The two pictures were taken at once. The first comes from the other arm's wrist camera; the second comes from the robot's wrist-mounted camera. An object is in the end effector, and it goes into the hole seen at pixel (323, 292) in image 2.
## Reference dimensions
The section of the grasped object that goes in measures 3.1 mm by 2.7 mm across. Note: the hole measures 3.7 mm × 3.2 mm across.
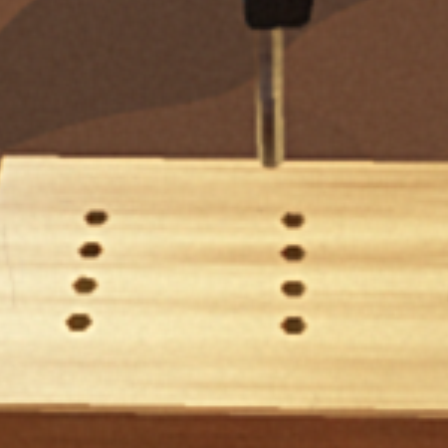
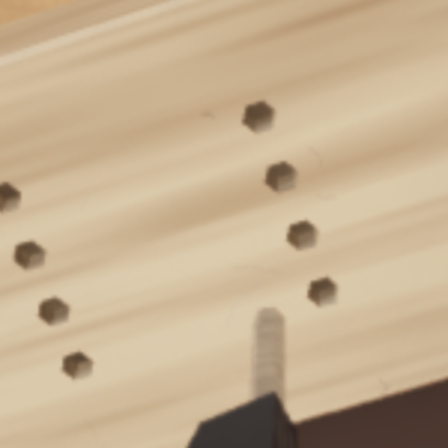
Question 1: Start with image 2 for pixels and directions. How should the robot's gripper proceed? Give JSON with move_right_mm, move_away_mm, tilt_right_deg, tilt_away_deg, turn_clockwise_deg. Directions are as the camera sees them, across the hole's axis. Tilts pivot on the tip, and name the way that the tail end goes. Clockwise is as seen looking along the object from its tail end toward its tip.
{"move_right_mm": 5.4, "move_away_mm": 7.5, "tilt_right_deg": 1, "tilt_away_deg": -2, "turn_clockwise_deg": -8}
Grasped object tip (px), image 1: [270, 162]
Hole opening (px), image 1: [293, 325]
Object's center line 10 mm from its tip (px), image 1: [269, 92]
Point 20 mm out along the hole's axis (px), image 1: [298, 201]
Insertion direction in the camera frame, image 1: [-0.01, 0.68, 0.74]
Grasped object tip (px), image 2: [269, 319]
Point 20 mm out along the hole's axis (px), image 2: [331, 392]
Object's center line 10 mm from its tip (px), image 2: [267, 378]
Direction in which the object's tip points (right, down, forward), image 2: [0.03, -0.42, 0.91]
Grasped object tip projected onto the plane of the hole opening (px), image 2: [267, 229]
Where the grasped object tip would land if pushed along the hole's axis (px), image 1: [269, 278]
